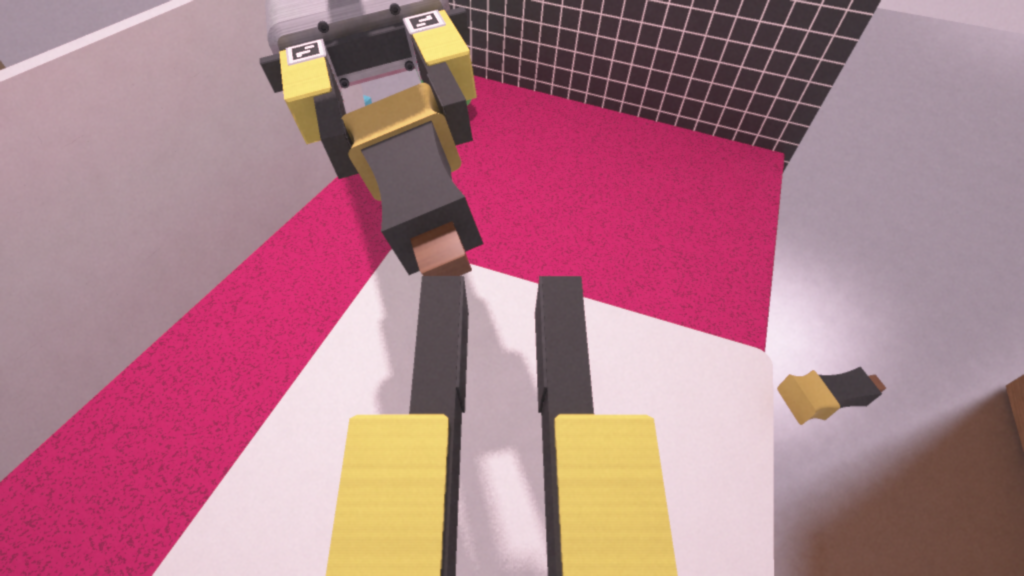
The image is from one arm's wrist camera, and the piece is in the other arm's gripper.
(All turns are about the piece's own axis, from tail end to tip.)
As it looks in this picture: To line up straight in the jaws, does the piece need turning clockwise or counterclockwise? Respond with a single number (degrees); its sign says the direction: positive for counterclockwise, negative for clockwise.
-8

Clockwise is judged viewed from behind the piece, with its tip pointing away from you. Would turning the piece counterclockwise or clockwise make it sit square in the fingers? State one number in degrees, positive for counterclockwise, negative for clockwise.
8

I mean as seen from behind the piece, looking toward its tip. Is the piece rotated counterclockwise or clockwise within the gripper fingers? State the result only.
clockwise

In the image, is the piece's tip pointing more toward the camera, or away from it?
toward
